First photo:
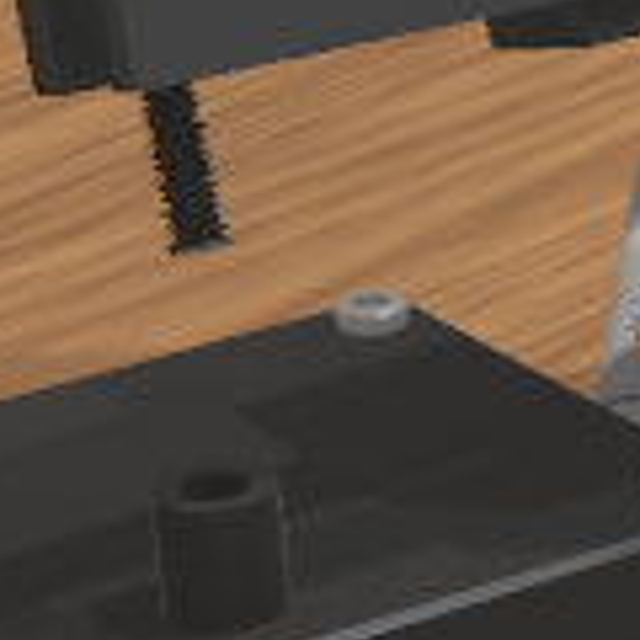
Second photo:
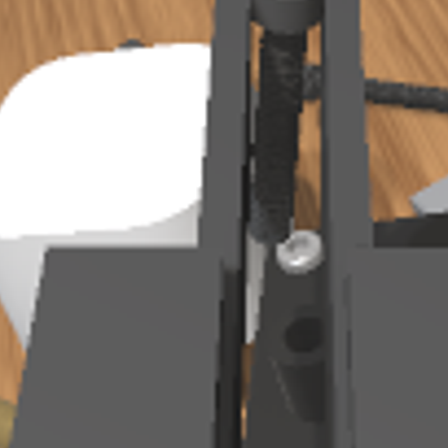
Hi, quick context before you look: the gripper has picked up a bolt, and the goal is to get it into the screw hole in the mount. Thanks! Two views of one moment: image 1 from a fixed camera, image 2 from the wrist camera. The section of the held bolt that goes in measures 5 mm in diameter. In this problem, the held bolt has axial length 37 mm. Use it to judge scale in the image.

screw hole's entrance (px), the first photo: (213, 486)
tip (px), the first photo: (200, 249)
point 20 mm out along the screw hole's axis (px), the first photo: (185, 233)
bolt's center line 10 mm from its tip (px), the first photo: (171, 113)
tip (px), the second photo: (270, 231)
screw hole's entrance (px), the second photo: (305, 334)
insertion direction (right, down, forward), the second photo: [0.25, 0.84, 0.48]
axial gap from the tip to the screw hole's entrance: 18 mm
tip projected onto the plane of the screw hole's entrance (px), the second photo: (309, 342)
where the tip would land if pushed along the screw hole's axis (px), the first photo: (226, 479)
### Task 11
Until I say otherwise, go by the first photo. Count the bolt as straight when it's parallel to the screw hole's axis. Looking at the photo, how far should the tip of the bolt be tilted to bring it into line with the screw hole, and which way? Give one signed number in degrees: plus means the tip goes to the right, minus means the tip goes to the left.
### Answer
-6°
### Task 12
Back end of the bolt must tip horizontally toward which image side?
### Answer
Right
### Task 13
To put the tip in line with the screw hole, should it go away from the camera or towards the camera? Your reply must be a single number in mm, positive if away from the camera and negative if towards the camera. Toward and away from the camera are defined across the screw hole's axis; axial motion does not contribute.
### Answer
-1
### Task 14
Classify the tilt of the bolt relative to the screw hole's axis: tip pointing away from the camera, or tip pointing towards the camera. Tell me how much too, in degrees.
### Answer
17° towards
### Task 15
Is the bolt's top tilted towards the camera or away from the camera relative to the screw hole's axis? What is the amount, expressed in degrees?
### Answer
17° away
